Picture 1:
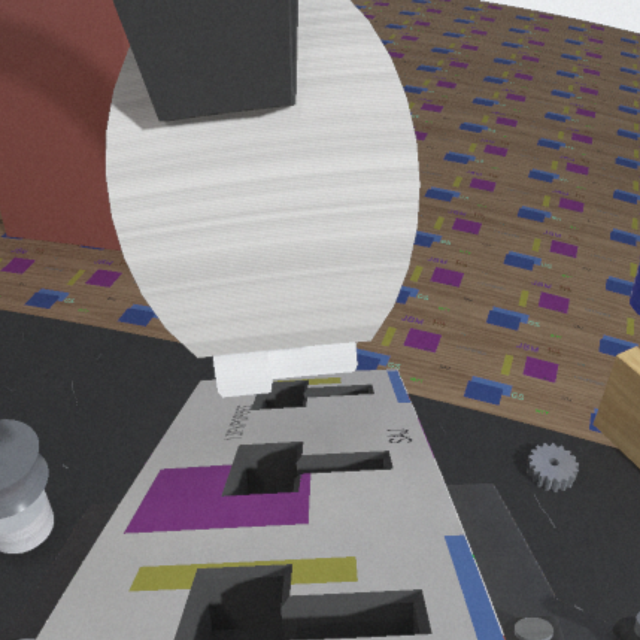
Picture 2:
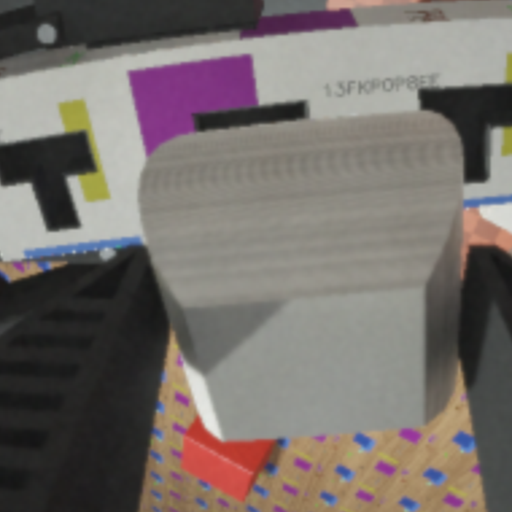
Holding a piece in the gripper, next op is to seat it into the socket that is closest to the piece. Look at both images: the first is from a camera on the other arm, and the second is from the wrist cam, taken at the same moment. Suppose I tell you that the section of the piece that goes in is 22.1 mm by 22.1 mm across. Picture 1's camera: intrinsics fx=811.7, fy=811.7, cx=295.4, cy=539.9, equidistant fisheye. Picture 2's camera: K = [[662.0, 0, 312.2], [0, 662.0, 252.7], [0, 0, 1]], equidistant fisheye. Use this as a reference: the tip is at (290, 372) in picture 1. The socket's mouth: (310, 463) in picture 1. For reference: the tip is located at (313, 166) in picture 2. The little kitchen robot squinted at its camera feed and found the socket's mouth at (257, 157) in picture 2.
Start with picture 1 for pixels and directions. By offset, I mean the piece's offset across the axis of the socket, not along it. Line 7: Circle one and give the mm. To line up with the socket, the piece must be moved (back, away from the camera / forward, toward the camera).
Forward, toward the camera, 12.0 mm

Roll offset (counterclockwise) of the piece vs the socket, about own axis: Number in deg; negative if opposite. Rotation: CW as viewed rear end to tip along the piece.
+1

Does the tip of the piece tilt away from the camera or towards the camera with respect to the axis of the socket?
away
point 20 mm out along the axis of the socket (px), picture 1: (302, 338)
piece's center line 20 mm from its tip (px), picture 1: (277, 254)
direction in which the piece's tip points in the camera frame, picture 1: [0.10, 0.88, 0.46]
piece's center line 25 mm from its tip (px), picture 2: (313, 231)
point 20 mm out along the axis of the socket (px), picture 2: (257, 203)
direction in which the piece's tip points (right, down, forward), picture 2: [0.00, -0.56, 0.83]
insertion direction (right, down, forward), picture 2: [-0.07, -0.58, 0.81]
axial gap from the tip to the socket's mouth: 12.4 mm
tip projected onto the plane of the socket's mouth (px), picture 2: (309, 140)
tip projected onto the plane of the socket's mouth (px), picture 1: (295, 442)

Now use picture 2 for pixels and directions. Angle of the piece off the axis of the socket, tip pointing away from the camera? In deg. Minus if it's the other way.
+1

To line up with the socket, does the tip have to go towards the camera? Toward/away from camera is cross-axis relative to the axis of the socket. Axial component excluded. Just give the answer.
no

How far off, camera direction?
3.3 mm too close to the camera.
